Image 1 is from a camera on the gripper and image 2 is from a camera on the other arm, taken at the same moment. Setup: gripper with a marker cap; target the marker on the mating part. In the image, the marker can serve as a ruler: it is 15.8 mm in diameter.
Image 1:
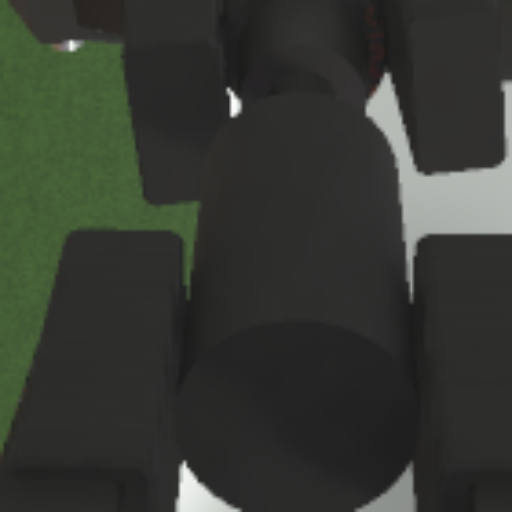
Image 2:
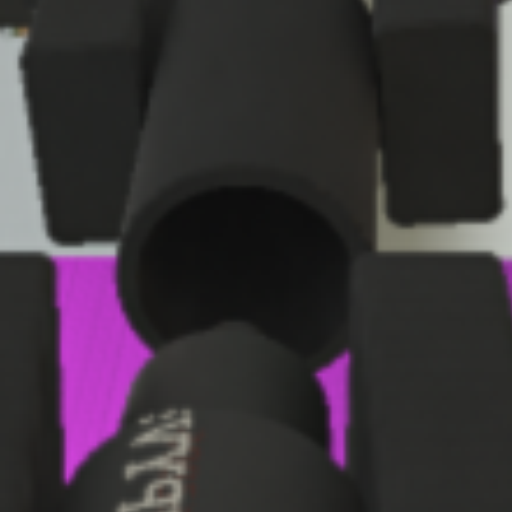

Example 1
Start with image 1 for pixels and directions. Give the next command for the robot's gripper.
It's lined up and straight, so push it straight on.
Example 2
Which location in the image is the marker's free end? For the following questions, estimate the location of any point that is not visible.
(302, 139)
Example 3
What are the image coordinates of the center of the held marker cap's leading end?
(300, 179)
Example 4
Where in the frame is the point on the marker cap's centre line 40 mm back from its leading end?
(297, 406)
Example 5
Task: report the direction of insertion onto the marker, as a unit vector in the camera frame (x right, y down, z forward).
[-0.02, -0.49, 0.87]
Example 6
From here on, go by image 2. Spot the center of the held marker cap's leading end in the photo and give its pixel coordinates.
(244, 282)
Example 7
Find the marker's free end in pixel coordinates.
(235, 348)
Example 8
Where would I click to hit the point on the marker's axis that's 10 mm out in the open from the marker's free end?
(243, 279)
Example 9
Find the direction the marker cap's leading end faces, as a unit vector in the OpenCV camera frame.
[-0.07, 0.50, -0.86]
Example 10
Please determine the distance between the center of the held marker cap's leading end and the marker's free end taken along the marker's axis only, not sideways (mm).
9.4 mm
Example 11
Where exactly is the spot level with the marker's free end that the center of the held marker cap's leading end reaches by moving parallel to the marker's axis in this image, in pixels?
(237, 347)
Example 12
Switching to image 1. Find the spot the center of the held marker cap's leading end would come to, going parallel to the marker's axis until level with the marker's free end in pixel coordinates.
(301, 138)
